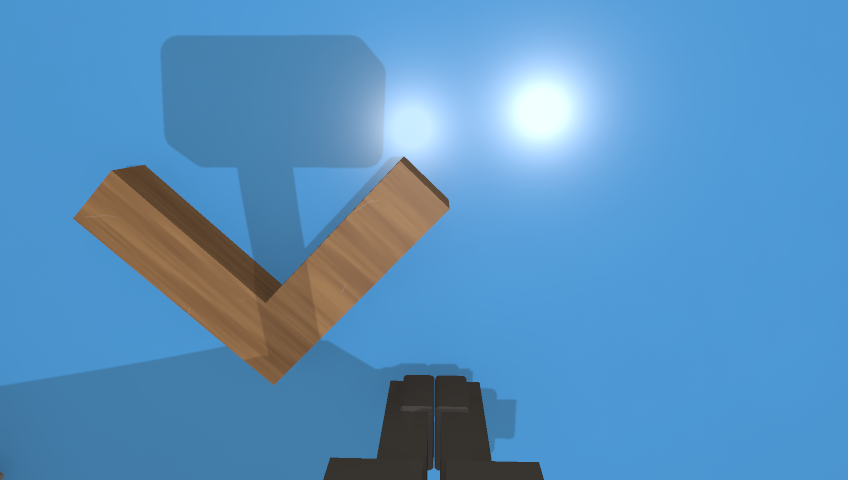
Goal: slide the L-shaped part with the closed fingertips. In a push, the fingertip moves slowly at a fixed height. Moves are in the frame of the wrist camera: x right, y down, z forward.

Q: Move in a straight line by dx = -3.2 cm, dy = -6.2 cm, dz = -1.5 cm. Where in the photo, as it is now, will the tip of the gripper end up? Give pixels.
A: (334, 223)

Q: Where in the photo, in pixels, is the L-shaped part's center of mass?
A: (273, 264)

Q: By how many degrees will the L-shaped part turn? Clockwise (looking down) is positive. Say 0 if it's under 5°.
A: -33

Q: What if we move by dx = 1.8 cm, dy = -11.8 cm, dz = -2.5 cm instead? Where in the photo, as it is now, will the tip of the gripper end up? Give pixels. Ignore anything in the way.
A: (498, 37)

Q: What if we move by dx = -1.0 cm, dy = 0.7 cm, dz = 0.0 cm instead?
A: (405, 425)
